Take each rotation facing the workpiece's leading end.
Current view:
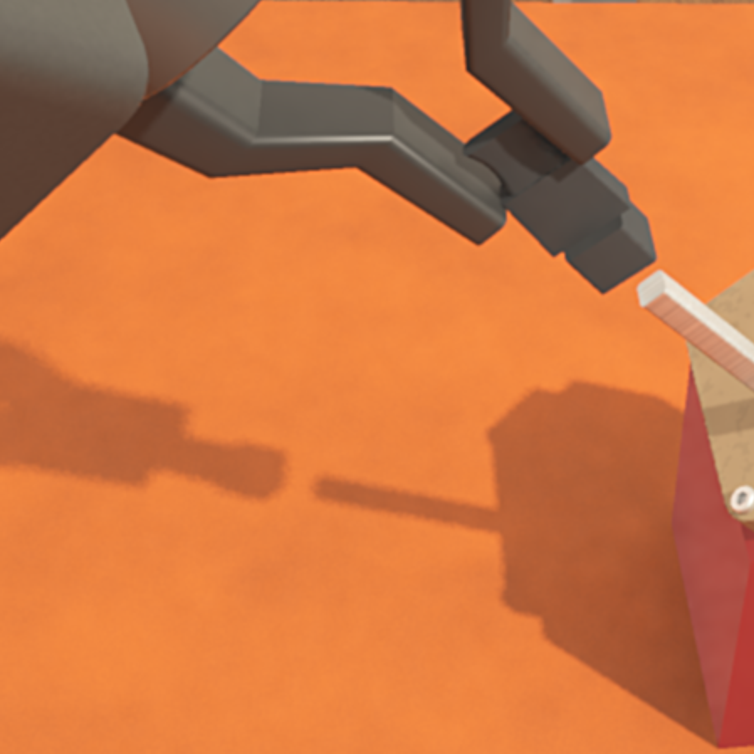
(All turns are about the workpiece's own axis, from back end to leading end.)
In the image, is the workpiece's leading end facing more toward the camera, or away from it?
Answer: away
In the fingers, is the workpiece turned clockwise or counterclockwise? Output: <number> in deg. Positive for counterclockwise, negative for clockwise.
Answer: 0
